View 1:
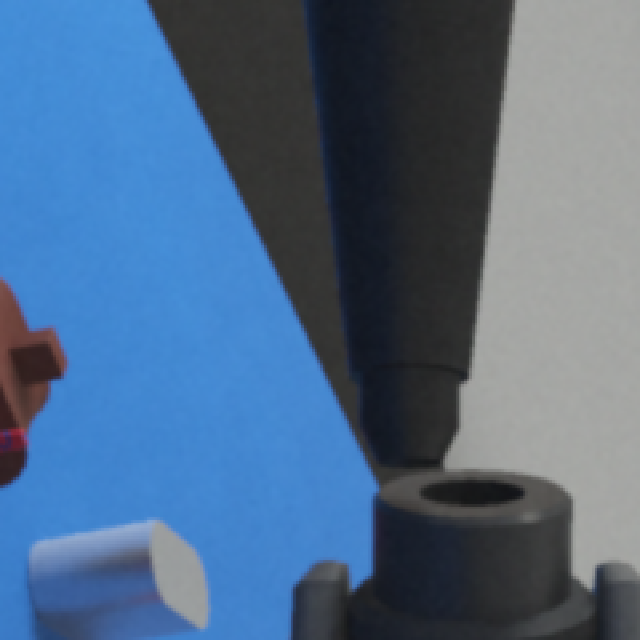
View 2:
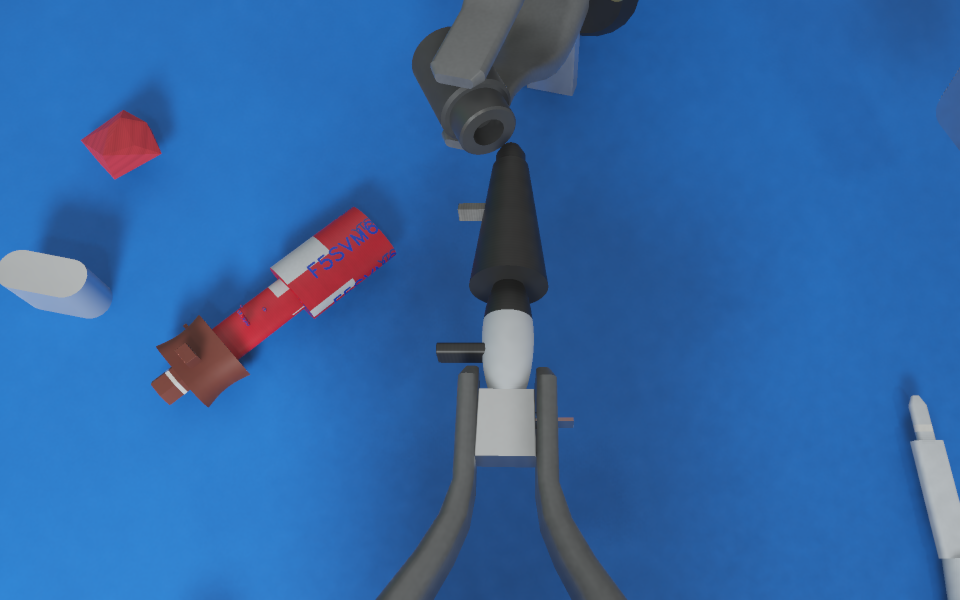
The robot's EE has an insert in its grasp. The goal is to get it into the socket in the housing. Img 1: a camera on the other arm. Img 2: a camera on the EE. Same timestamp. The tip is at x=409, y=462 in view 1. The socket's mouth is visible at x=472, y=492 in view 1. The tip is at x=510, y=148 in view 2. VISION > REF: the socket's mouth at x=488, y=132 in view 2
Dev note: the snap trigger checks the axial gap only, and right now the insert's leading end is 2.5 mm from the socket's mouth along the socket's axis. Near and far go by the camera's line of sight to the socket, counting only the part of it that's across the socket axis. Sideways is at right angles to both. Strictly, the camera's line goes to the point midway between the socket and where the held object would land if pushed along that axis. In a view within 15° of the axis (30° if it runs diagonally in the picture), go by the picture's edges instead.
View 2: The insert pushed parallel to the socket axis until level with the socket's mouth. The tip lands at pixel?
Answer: x=505, y=140

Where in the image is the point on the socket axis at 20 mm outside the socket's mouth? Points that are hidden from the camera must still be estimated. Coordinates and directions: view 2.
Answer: x=532, y=207

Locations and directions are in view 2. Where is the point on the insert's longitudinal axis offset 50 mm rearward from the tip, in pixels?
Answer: x=506, y=391

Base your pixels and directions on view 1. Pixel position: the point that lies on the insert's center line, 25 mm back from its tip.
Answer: x=409, y=41

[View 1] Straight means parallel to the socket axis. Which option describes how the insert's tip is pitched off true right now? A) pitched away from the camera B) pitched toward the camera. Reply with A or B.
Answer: B

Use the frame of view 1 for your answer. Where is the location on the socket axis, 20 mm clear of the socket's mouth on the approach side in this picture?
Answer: x=473, y=141

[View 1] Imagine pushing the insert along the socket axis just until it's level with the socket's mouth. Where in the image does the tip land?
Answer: x=410, y=507

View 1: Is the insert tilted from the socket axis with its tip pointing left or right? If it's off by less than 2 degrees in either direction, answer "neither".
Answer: neither

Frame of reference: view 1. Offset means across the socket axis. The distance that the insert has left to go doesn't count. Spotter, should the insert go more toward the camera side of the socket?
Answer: No
